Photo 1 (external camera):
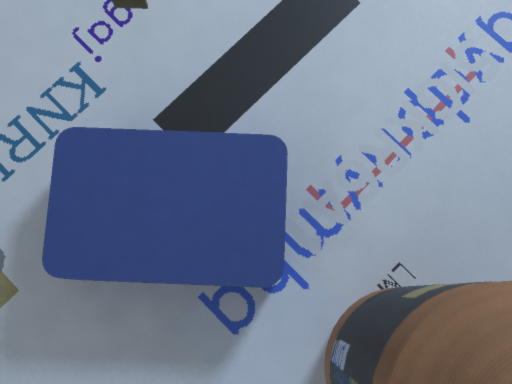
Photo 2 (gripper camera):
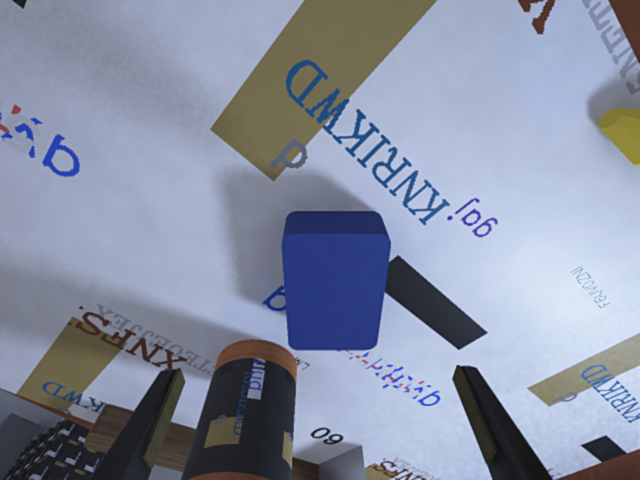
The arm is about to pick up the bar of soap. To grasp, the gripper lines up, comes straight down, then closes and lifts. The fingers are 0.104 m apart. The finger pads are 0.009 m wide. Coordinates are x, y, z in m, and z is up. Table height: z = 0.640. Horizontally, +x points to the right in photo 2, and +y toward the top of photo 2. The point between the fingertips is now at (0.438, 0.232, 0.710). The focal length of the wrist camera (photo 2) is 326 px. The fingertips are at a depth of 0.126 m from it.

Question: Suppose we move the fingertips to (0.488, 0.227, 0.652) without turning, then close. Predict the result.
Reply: A finger hits the bar of soap on the way in.

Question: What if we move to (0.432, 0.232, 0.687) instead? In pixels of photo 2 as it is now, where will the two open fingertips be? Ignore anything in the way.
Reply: (186, 329) and (420, 326)

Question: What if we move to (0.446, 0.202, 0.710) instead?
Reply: (216, 418) and (456, 415)

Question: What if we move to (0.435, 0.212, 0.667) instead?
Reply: (213, 327) and (410, 325)

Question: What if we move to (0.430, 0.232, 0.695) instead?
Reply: (174, 344) and (421, 342)

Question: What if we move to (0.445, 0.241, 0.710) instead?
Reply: (195, 358) and (476, 355)

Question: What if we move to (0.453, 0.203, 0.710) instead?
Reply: (231, 417) and (472, 414)

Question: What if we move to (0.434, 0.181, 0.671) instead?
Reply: (219, 372) and (403, 370)

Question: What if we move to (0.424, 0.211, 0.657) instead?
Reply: (199, 316) and (386, 314)
